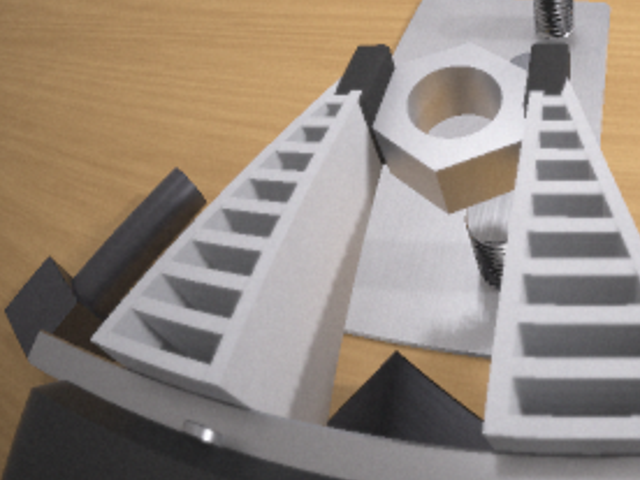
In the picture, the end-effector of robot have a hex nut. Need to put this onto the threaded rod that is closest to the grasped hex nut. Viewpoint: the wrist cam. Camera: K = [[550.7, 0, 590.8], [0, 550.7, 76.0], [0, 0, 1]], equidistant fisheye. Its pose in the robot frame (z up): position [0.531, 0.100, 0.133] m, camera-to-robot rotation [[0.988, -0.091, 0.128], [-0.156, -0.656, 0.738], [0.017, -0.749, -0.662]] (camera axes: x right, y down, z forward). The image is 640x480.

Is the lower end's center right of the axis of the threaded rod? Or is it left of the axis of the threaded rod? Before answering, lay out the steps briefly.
Lower end at [464, 148], threaded rod at [497, 215]
Gap along the axis ≈ 28.5 mm
Pushed straight on, it lands at [483, 230]
Its miss has a component of 16.7 px left
Scale that way ≈ 4.32 px/mm
Offset = 16.7 / 4.32 = 3.9 mm
=> Left
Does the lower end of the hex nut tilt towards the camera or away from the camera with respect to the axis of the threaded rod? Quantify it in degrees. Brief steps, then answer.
If it were straight, the hex nut would be seen about 42° from end-on
It's seen about 38° from end-on
Its tail end leans 42 - 38 = 4° towards the camera, so its lower end points away from the camera
=> 4° away
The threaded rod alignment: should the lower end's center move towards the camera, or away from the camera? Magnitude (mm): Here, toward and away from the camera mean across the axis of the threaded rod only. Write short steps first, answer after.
Lower end at [464, 148], threaded rod at [497, 215]
Gap along the axis ≈ 28.5 mm
Pushed straight on, it lands at [483, 230]
Its miss has a component of 11.3 px towards the camera
Scale that way ≈ 3.57 px/mm
Offset = 11.3 / 3.57 = 3.2 mm
=> 3.2 mm away
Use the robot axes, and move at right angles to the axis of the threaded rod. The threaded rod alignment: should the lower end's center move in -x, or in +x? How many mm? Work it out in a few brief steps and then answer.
Move right ≈ 3.9 mm, along [0.99, 0.14, 0.00]
Move away from the camera ≈ 3.2 mm, along [-0.14, 0.99, 0.00]
x: 3.9 × 0.99 + 3.2 × -0.14 = 3.4 mm
=> 3.4 mm +x
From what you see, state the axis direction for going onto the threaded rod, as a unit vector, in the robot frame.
[0.00, 0.00, -1.00]
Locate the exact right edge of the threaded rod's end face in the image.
[527, 209]
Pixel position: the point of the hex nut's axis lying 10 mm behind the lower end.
[456, 113]
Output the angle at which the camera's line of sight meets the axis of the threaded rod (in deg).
35
